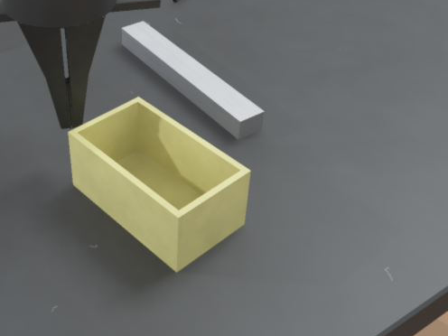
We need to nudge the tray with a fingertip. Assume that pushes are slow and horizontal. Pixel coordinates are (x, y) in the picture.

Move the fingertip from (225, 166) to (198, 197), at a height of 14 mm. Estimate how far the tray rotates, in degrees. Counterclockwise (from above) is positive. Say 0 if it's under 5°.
-24
